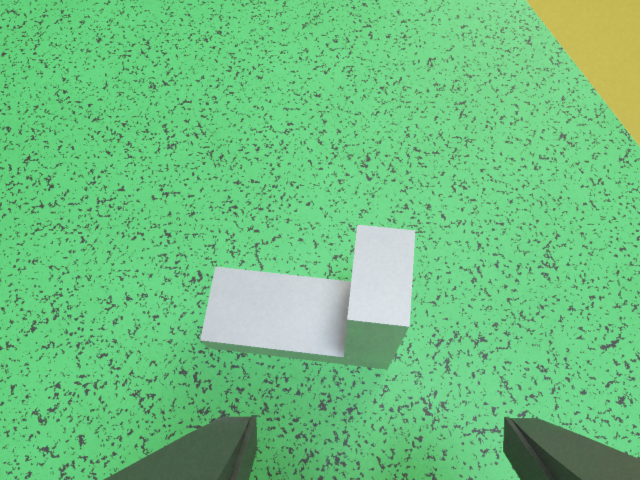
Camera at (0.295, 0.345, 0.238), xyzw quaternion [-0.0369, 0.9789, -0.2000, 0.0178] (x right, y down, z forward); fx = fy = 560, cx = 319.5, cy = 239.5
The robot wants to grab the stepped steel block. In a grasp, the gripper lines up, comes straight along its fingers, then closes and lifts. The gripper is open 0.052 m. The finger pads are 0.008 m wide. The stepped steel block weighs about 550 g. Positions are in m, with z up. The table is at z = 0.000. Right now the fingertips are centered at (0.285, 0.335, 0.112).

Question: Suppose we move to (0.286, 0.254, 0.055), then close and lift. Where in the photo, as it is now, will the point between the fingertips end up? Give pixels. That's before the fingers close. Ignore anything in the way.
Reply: (374, 209)

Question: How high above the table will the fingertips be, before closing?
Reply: 0.055 m

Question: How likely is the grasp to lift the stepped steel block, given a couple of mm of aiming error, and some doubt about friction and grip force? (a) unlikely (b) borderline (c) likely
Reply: b

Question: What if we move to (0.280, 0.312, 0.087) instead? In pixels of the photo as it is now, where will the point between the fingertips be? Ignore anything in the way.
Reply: (395, 354)

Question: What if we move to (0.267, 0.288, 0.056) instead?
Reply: (425, 304)

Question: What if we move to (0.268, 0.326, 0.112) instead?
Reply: (458, 395)

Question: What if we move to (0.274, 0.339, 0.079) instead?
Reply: (413, 461)
